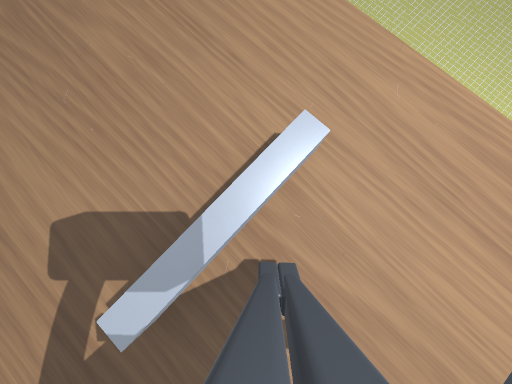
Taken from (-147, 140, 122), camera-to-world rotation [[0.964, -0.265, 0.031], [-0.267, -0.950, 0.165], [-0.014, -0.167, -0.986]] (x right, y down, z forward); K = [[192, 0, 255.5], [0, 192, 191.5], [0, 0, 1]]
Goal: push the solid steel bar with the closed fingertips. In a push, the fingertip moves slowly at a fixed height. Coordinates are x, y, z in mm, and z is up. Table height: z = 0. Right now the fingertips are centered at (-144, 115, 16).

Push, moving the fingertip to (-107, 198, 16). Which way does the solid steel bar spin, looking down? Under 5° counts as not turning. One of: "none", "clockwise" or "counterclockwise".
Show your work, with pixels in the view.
The push goes from (276, 270) to (297, 111).
In the view, it goes mostly up.
The center of mass is at (227, 219).
The push's line passes right of the center of mass.
Pushing up, right of the center of mass, turns it counterclockwise.
Answer: counterclockwise

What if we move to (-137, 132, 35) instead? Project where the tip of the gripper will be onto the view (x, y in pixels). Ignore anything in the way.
(284, 237)

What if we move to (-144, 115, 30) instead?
(279, 278)

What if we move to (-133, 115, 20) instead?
(298, 266)
